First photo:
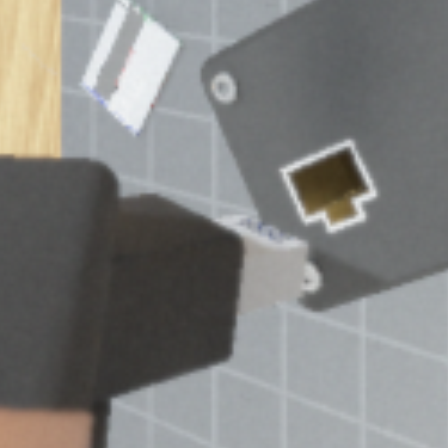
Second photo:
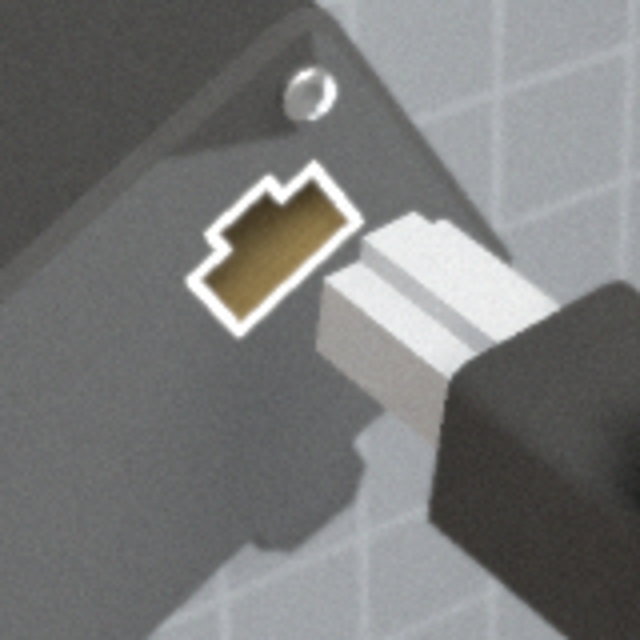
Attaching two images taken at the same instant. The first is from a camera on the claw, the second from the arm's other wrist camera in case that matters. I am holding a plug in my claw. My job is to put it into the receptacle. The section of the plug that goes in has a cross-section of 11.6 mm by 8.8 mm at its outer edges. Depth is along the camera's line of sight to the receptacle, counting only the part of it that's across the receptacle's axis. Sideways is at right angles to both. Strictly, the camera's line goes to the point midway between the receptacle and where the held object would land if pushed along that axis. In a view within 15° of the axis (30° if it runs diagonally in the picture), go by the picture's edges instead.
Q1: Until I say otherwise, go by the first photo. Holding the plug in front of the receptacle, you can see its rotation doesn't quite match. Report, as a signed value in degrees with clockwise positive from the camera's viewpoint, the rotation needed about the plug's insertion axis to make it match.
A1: -33 degrees
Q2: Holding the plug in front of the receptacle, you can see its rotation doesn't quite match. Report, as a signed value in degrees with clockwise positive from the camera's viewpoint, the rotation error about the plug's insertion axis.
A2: +33 degrees
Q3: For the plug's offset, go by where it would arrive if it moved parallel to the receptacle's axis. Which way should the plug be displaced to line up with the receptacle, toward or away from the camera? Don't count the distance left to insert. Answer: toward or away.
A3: toward
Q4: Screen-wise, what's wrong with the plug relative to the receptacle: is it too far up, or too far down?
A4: It's too far down on the screen.
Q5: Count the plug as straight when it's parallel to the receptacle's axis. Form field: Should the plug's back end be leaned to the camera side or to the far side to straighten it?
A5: The back end should be leaned 4° to the camera side.
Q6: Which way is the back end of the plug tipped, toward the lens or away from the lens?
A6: Away from the lens
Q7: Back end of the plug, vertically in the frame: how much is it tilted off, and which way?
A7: 12°, up
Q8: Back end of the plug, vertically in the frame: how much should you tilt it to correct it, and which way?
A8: 12°, down
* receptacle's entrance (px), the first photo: (327, 182)
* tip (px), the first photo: (272, 253)
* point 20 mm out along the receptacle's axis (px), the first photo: (252, 225)
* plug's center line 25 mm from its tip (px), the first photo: (126, 286)
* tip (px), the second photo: (378, 281)
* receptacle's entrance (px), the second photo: (275, 249)
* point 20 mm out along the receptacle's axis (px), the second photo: (414, 384)
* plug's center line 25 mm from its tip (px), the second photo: (625, 477)
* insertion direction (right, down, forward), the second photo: [-0.60, -0.42, 0.68]
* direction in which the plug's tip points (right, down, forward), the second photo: [-0.72, -0.47, 0.50]
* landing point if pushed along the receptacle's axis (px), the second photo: (278, 188)
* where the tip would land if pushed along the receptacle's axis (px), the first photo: (324, 220)
